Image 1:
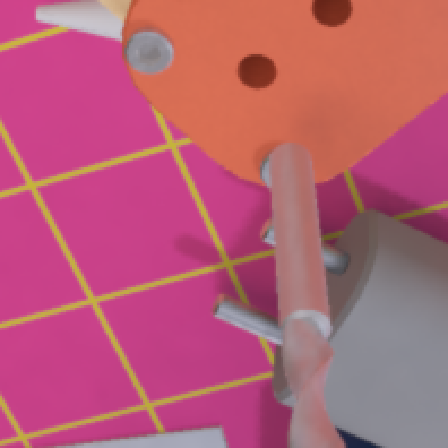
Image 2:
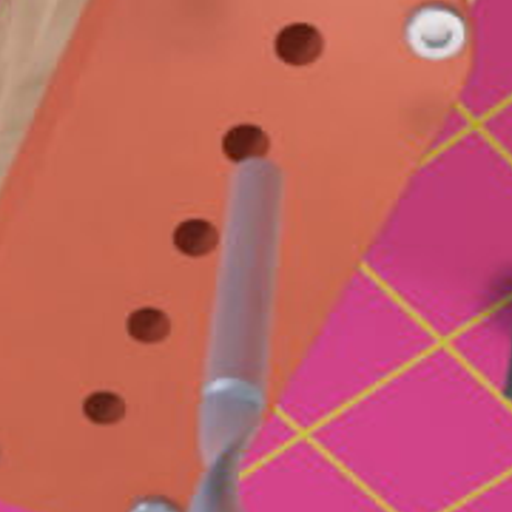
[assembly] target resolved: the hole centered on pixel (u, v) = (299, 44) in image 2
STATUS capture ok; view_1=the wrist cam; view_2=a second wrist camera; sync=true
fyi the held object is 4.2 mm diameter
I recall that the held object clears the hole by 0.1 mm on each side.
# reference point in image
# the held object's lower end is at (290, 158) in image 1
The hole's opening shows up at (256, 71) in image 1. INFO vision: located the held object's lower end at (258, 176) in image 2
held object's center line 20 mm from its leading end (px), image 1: (301, 285)
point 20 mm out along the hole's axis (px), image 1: (244, 171)
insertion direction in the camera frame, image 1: [0.02, -0.48, 0.88]
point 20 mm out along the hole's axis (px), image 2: (310, 172)
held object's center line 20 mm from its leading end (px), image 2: (239, 343)
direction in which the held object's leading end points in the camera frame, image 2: [0.11, -0.51, 0.86]
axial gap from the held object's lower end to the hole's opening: 17.8 mm
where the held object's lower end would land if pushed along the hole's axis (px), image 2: (253, 62)
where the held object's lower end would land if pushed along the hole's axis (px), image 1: (296, 70)
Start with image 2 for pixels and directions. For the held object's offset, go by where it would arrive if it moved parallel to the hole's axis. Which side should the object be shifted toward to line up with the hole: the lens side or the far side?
the lens side
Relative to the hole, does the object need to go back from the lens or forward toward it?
Forward toward the lens, 1.5 mm.
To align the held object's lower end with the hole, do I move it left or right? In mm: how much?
4.1 mm right
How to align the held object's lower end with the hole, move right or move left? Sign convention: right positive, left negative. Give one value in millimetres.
4.1
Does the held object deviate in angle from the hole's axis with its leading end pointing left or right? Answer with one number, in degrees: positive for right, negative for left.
5.1
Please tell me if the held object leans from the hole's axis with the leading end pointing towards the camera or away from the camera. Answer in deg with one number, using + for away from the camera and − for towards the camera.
-1.3
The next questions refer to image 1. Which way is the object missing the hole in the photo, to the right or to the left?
It's missing it to the right.
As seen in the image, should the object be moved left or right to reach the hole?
Left
